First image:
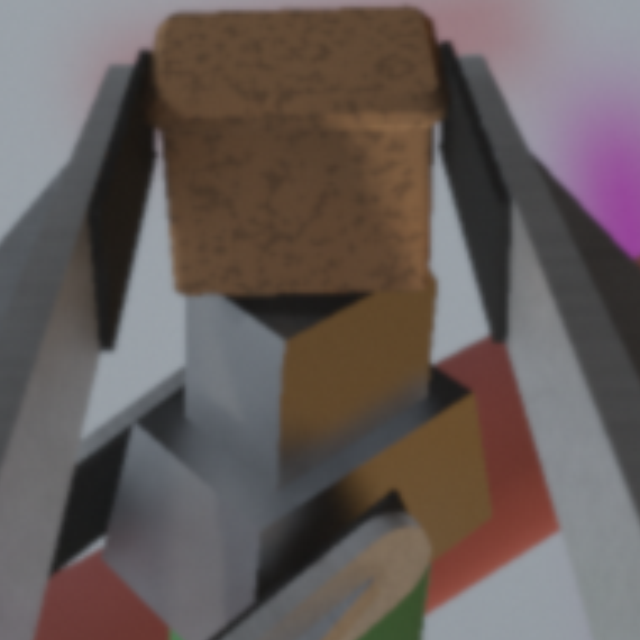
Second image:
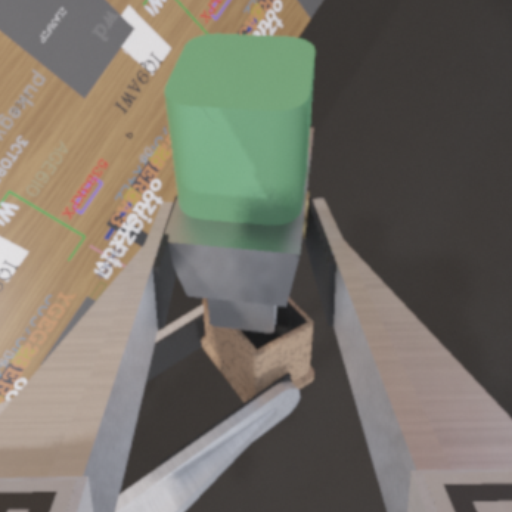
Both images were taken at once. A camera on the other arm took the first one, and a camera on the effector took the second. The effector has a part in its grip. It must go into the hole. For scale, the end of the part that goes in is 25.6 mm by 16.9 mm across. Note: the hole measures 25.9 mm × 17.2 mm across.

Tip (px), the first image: (314, 271)
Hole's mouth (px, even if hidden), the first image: (300, 242)
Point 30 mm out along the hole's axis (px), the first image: (305, 431)
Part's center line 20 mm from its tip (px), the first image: (307, 404)
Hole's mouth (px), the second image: (255, 305)
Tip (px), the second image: (248, 296)
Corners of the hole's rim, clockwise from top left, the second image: (206, 290), (255, 267), (308, 321), (256, 350)
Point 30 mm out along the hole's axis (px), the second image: (255, 224)
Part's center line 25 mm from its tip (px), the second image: (247, 232)
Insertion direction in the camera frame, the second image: [0.03, 0.79, 0.62]
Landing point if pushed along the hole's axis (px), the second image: (248, 304)
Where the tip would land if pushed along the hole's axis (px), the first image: (313, 248)
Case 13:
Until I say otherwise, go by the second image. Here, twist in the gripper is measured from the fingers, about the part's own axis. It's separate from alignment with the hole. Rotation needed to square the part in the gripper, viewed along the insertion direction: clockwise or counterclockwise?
Counterclockwise
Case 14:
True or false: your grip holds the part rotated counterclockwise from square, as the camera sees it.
False
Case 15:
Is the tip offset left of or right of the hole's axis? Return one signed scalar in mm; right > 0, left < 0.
-2.0
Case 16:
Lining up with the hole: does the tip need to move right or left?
Right
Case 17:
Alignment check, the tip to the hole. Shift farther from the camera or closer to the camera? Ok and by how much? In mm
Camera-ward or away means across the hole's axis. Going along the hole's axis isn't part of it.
0.6 mm closer
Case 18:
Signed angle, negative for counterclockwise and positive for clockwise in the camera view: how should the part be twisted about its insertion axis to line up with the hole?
-42°
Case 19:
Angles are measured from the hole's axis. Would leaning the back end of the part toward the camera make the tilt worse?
Yes
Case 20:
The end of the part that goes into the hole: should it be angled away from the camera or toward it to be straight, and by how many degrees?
Toward the camera, 4°
